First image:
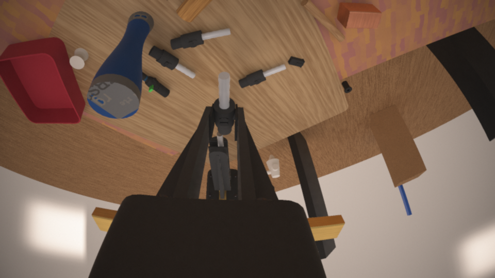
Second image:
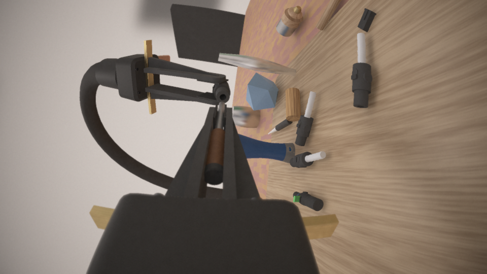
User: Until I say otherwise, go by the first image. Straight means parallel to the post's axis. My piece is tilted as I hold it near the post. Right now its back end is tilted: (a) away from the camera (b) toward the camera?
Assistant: b
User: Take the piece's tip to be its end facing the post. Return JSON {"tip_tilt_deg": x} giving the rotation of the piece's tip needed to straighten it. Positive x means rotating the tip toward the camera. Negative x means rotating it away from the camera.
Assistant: {"tip_tilt_deg": 5}
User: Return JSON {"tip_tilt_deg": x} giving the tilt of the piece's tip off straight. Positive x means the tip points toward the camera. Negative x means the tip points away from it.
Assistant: {"tip_tilt_deg": -5}
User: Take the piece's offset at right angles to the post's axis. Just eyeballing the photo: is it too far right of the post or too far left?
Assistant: It's too far right.
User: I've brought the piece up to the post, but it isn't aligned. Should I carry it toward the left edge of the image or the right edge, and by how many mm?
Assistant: The left edge, 5.3 mm
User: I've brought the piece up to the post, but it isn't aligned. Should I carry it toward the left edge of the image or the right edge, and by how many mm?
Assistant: The left edge, 5.3 mm
